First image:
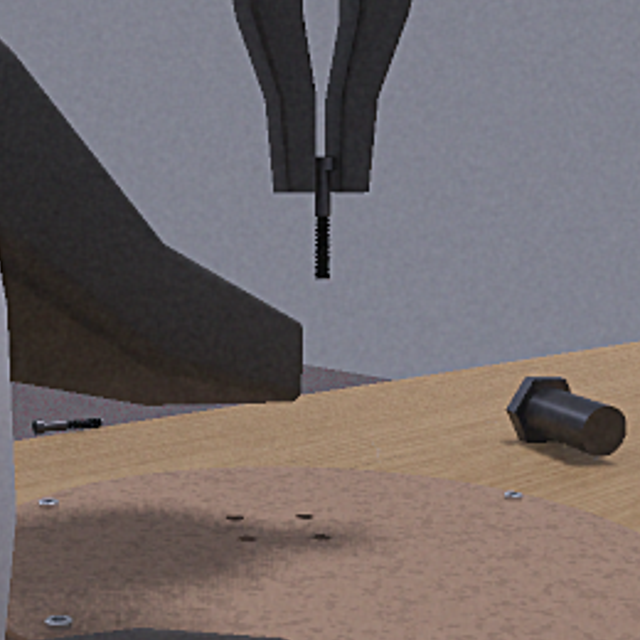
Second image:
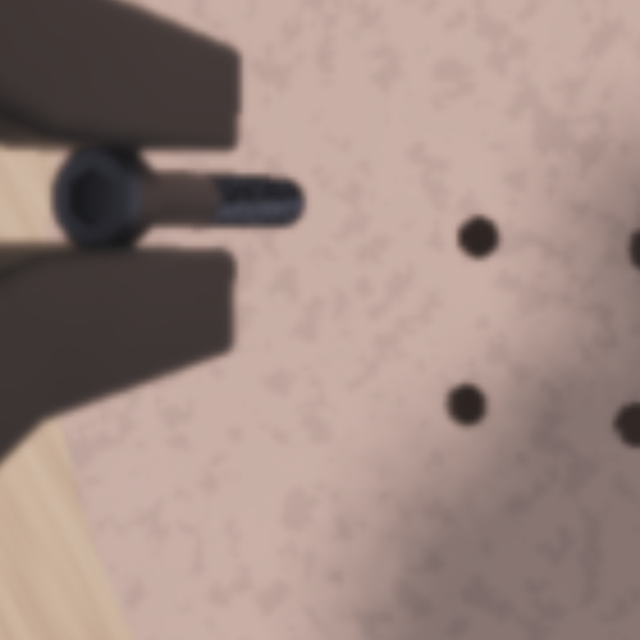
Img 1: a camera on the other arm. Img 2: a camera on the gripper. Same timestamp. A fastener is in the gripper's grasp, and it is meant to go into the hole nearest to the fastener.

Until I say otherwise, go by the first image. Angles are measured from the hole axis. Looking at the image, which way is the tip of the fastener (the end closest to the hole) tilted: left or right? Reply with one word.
right
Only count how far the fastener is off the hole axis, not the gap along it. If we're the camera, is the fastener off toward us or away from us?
toward us
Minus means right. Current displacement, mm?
-1.4 mm
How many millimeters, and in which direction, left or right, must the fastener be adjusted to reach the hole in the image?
1.4 mm, left
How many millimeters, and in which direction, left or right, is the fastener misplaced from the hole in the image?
1.4 mm, right
